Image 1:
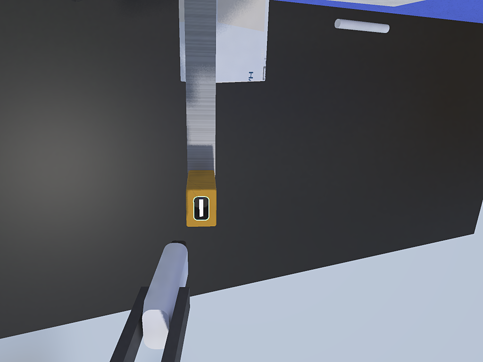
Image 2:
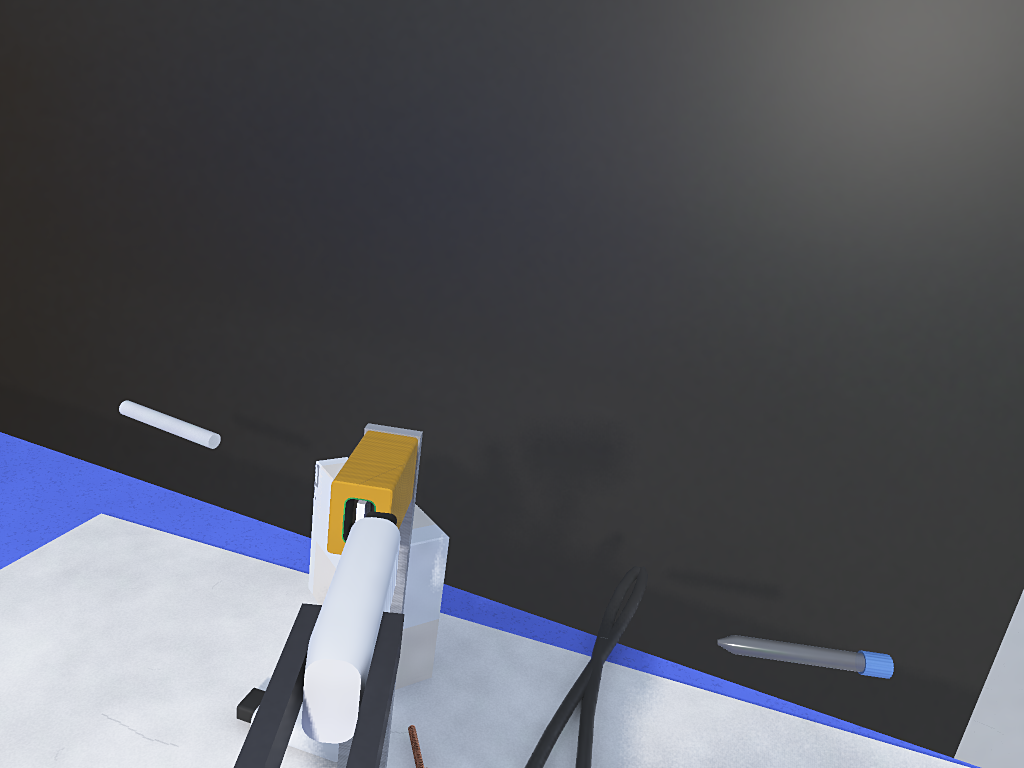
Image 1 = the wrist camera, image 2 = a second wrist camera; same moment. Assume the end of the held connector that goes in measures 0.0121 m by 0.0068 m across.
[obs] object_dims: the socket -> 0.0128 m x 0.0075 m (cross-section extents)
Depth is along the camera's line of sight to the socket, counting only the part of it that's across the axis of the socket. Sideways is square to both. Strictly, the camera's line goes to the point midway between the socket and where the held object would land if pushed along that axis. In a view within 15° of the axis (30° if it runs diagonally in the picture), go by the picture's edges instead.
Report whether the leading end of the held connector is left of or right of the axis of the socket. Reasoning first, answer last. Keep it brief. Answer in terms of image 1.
Tip at (179, 252), socket at (201, 208)
Gap along the axis ≈ 23.9 mm
Pushed straight in, it lands at (182, 228)
Its miss has a component of 17.8 px left
Scale that way ≈ 1.94 px/mm
Offset = 17.8 / 1.94 = 9.2 mm
Final answer: left
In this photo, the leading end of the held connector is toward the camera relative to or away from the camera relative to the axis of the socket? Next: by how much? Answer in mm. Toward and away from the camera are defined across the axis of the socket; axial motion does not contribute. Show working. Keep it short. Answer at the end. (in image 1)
Image 1: tip at (179, 252), socket at (201, 208)
Image 2: tip at (379, 536), socket at (358, 522)
Let g be the gap along the axis, d the offset away from image 1's camera, and s the offset to the right in image 1
s ≈ -9.2 mm
In image 1 it looks 19.9 mm out along the axis: 0.39 g + 0.92 d + 0.06 s = 19.9
In image 2 it looks 0.6 mm out along the axis: 0.53 g - 0.81 d + 0.24 s = 0.6
Solving: g = 23.8 mm, d = 12.1 mm
Final answer: 12.1 mm away
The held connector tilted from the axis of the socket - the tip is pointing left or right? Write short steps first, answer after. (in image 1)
Tip at (179, 252)
30 mm back along its center line: (167, 292)
If it were straight, that would be at (174, 292)
The difference has a component of 6.8 px left
At about 2.69 px/mm, that's 6.8 / 2.69 = 2.5 mm
Its rear end leans asin(2.5 / 30) = 5° that way, so its tip points right
Final answer: right
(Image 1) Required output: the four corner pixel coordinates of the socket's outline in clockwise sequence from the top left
(193, 197), (208, 196), (208, 219), (194, 219)
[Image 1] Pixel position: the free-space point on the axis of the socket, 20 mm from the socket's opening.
(201, 225)
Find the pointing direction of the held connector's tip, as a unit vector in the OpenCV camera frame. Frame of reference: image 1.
[-0.02, -0.32, 0.95]
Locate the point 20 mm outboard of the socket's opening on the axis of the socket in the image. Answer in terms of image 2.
(335, 565)
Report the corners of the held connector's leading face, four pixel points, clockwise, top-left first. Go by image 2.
(366, 510), (397, 513), (392, 562), (362, 558)
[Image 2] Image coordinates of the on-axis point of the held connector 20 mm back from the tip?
(364, 589)
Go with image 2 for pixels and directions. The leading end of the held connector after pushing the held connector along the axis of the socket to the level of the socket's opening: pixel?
(402, 488)
